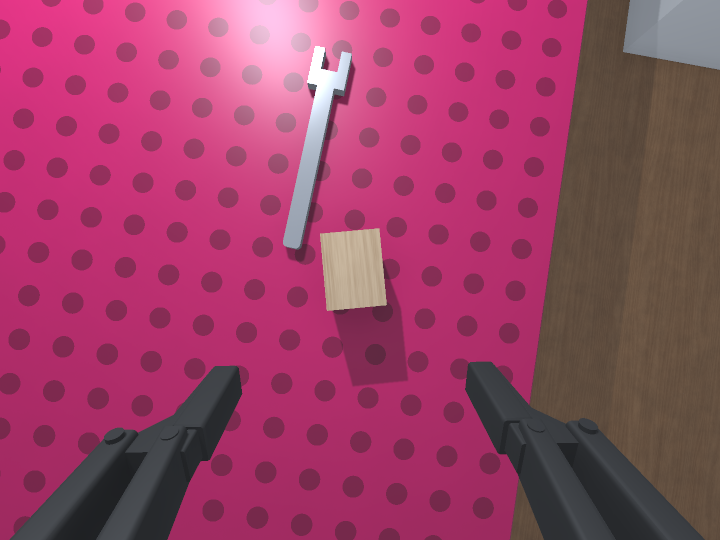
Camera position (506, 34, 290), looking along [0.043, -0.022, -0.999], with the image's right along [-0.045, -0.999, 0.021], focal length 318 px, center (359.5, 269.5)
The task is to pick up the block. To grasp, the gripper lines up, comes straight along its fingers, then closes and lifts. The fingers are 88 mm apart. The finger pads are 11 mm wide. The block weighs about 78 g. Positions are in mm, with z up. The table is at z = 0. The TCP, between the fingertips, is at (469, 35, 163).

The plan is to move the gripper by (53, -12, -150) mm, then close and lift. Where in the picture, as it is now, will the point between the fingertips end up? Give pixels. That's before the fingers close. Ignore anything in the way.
(364, 264)

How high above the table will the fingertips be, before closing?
14 mm

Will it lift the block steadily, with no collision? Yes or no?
Yes
